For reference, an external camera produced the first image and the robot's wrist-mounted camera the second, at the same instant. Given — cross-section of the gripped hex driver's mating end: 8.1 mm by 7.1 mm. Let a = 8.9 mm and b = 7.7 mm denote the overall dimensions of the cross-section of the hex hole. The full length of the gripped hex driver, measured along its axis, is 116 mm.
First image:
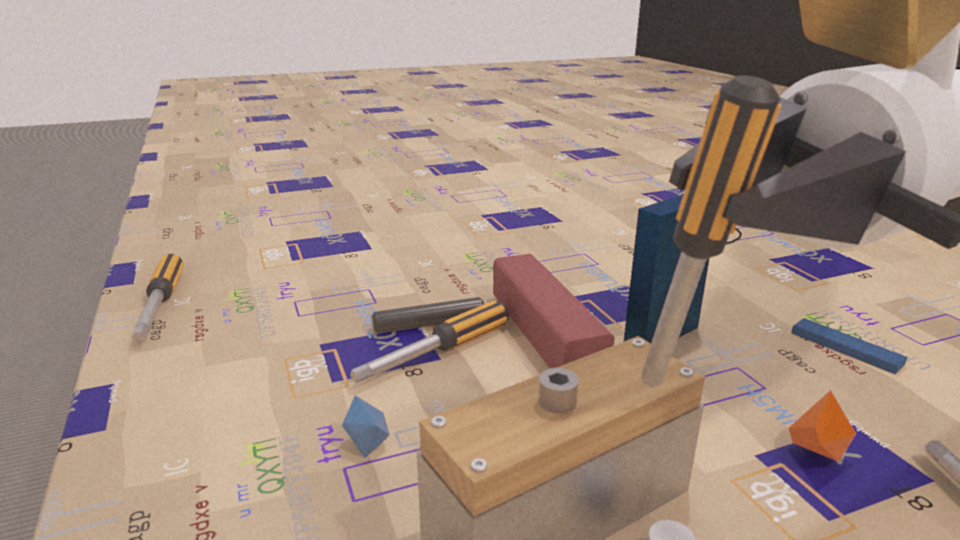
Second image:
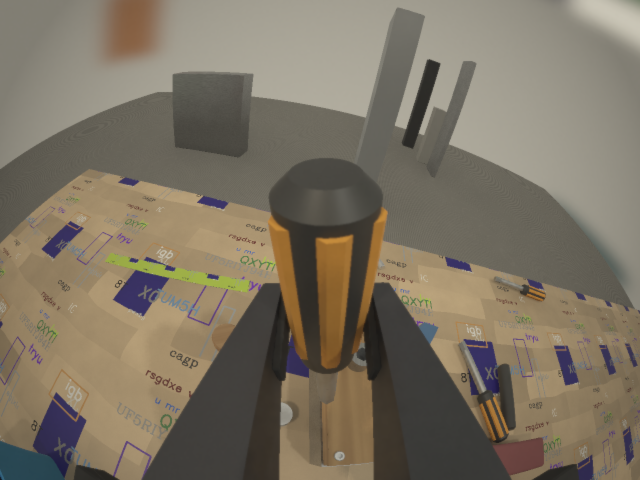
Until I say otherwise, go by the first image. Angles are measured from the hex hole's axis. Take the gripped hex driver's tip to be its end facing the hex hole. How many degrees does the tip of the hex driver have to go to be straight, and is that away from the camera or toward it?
8°, toward the camera
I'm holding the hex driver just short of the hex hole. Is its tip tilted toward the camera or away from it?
Away from the camera.
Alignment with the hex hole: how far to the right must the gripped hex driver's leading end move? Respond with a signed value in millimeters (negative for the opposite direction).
-35
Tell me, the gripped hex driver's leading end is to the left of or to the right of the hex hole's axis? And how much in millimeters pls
Right, 35 mm
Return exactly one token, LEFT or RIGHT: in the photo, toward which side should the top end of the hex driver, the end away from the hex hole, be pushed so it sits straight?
LEFT
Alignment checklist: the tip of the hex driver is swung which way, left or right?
left
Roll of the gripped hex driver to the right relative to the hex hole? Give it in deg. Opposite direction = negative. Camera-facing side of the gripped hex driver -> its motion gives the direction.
-2
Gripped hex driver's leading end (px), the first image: [650, 380]
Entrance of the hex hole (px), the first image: [558, 378]
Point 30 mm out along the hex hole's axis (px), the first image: [563, 311]
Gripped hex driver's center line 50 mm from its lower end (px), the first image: [687, 274]
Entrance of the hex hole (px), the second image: [362, 354]
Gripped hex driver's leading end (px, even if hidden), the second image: [326, 397]
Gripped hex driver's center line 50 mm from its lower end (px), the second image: [326, 363]
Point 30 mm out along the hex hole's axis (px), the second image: [381, 330]
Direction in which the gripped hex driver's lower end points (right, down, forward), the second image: [0.02, 0.77, 0.63]
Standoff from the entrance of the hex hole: 2 mm
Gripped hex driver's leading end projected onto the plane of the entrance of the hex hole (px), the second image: [325, 398]
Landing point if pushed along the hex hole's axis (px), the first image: [650, 386]
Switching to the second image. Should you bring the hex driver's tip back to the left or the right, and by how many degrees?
The left, 11°
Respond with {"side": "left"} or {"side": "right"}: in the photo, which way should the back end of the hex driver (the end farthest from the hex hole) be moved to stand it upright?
{"side": "right"}
